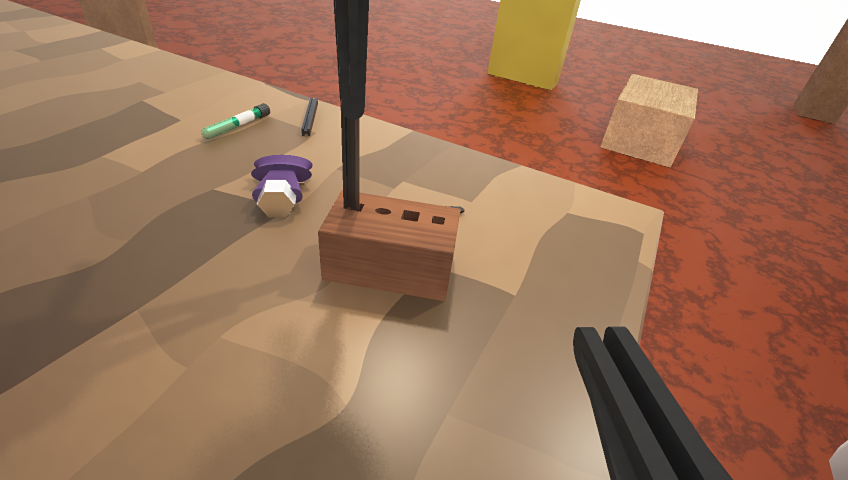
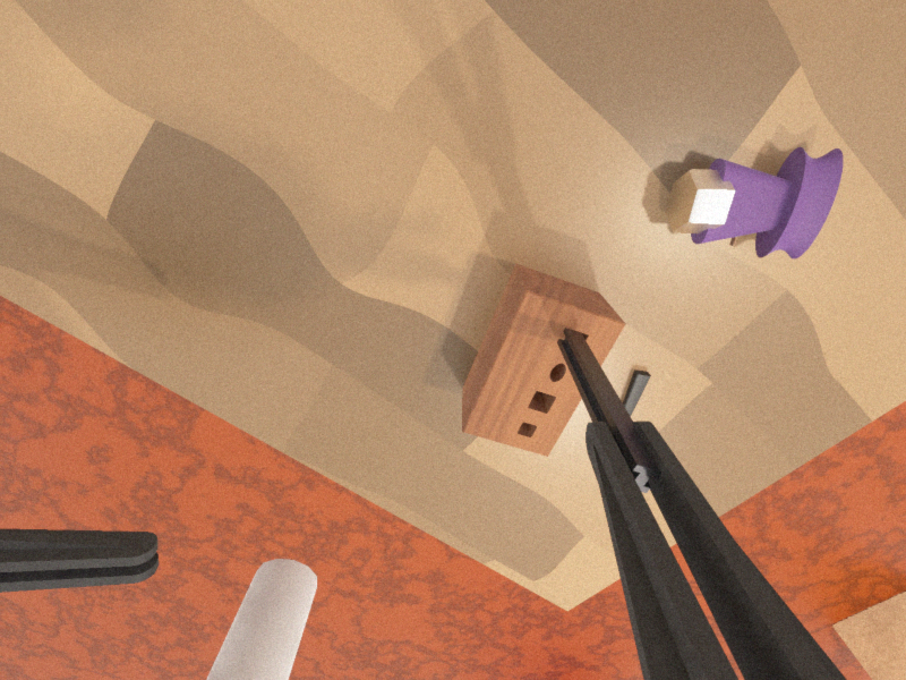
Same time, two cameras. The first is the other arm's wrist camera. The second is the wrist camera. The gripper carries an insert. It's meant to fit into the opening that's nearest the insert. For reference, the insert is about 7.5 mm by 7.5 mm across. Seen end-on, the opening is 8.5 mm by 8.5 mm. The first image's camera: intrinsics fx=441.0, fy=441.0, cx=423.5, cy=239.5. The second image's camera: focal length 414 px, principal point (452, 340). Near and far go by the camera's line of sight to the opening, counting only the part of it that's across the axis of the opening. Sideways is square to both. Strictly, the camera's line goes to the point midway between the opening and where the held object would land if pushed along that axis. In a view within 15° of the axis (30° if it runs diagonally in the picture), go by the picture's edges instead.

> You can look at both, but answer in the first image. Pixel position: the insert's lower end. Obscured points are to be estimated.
(351, 206)
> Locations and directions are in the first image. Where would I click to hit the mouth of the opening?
(355, 206)
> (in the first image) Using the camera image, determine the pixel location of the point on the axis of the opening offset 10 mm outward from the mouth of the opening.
(355, 192)
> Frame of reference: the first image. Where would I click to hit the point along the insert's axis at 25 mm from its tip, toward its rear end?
(351, 169)
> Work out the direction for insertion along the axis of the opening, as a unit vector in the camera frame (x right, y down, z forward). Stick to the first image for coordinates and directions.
[-0.09, 0.78, 0.62]
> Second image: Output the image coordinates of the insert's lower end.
(569, 337)
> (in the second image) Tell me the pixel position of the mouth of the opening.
(575, 340)
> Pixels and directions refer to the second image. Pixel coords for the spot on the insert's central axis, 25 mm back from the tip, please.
(584, 368)
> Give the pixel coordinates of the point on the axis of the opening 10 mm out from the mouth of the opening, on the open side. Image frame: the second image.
(581, 351)
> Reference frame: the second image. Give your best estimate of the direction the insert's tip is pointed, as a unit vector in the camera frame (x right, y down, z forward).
[0.02, -0.45, 0.89]
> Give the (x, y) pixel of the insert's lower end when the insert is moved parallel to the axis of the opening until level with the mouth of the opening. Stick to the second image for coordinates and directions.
(567, 334)
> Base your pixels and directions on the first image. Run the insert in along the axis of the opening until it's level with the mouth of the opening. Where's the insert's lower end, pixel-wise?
(351, 210)
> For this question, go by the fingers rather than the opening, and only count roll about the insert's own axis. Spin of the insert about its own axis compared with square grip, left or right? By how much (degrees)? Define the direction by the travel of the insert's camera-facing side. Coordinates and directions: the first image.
23 degrees left
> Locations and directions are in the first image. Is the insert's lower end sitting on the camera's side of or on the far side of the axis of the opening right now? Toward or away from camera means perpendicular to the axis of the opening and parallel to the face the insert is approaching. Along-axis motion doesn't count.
Camera's side
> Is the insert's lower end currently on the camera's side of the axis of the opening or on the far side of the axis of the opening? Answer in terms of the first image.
Camera's side
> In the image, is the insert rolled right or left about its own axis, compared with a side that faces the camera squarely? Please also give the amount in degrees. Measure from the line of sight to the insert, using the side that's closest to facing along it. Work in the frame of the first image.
Can't tell exactly from this view: probably between 26 degrees left and 8 degrees right. I'd look again from closer, or from another side.
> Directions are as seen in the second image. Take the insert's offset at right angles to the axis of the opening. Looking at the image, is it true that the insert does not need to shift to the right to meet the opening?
No
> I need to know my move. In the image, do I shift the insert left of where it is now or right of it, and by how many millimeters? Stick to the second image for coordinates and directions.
Right of it, 1.7 mm
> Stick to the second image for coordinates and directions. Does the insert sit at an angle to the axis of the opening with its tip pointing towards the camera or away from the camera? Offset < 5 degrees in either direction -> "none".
none
